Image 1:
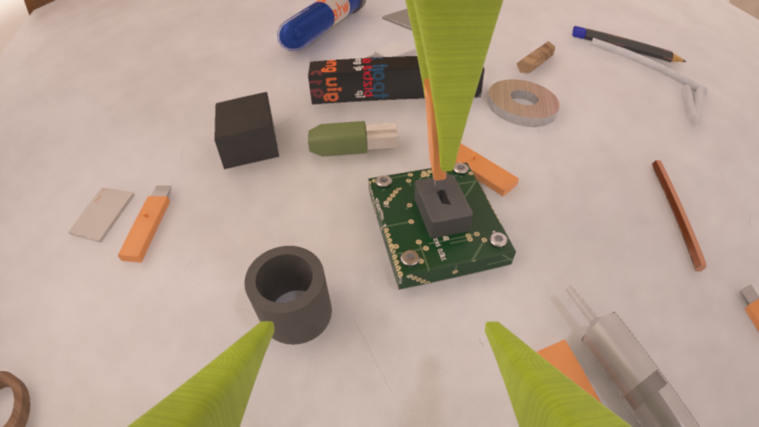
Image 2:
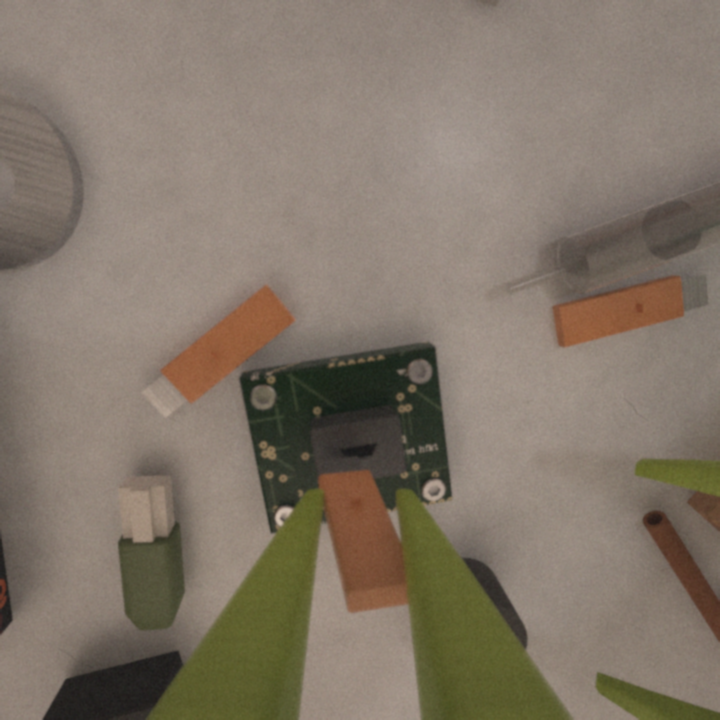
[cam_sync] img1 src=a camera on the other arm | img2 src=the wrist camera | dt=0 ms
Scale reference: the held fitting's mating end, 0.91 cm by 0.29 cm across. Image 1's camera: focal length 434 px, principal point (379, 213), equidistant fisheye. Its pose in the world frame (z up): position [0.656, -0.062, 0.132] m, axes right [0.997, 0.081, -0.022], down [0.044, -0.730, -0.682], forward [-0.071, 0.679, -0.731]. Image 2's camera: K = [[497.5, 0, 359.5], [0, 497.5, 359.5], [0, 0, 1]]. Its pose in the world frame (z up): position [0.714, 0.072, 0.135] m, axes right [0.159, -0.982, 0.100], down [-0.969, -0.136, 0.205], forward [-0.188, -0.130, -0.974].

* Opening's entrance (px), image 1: (443, 196)
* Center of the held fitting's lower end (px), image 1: (437, 181)
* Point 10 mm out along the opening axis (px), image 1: (445, 176)
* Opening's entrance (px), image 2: (359, 452)
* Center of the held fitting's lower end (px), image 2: (338, 462)
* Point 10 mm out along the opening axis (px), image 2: (363, 469)
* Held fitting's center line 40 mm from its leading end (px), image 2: (378, 581)
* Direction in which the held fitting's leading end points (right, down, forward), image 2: [-0.21, -0.31, 0.93]
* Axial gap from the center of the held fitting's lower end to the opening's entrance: 2.8 mm
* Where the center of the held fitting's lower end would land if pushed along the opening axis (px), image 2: (338, 458)
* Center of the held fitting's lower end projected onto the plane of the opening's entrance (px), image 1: (437, 187)
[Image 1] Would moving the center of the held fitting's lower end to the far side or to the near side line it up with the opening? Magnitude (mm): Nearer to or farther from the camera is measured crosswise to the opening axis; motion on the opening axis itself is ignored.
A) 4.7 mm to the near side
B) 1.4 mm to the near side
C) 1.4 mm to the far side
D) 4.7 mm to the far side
A
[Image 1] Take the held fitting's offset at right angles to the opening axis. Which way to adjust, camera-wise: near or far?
Near.
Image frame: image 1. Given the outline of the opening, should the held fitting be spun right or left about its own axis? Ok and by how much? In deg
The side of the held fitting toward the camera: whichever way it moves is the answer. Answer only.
Right, 8°
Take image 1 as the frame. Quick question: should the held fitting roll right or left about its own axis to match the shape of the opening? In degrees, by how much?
Right, 8°
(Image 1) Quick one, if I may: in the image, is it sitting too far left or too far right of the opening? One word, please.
left
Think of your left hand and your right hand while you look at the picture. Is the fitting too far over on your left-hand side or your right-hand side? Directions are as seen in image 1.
It's too far over on the left-hand side.
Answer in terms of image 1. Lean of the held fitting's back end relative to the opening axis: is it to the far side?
No
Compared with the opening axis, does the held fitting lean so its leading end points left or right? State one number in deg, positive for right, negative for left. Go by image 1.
+5
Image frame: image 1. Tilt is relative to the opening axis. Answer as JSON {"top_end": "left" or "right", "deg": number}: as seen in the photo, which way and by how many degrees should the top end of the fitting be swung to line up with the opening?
{"top_end": "right", "deg": 5}
